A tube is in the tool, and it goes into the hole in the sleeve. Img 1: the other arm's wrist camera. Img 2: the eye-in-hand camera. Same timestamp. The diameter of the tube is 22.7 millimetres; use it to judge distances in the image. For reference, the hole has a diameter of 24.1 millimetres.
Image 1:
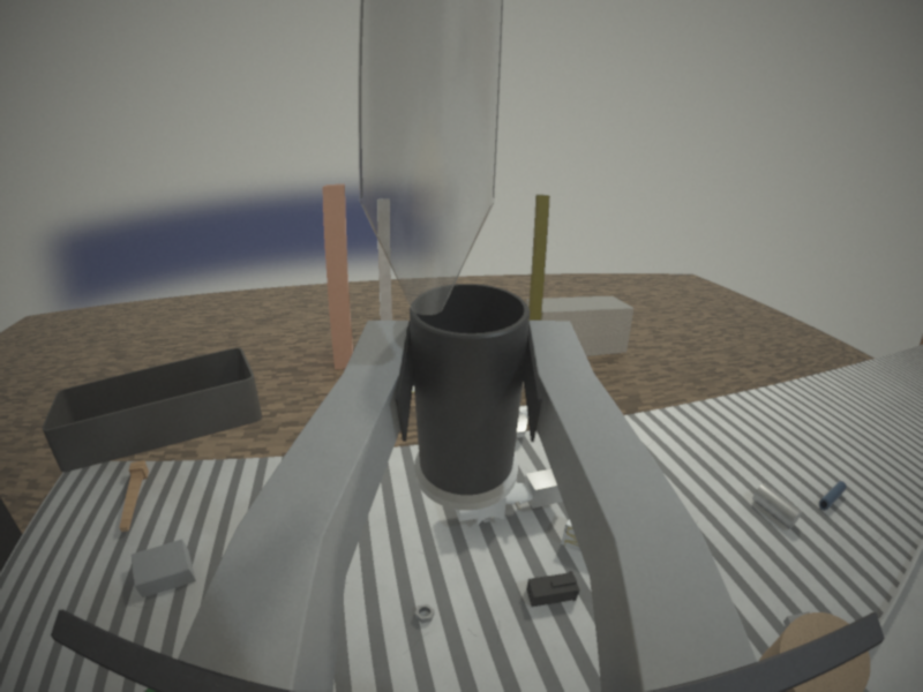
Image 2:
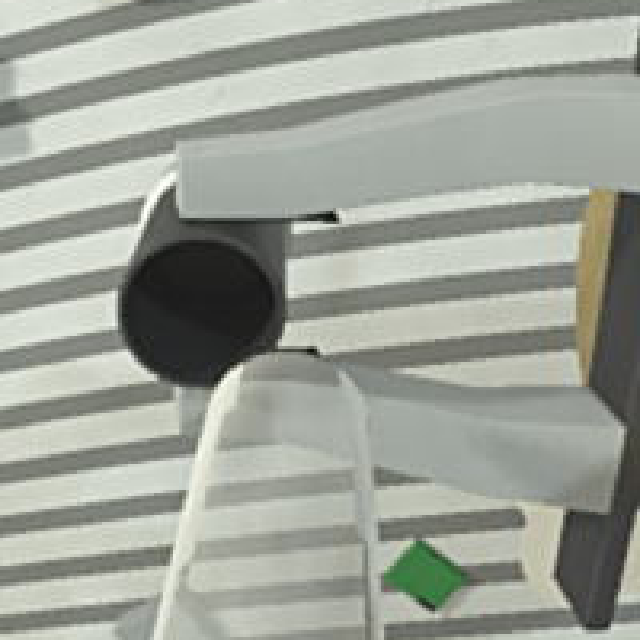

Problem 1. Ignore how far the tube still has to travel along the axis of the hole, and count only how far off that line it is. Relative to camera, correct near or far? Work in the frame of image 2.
Near
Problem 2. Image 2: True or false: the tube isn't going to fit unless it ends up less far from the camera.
True
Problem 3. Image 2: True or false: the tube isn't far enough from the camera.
False
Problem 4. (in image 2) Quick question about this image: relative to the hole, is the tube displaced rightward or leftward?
It's displaced rightward.
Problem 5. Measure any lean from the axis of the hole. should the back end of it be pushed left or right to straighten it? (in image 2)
right
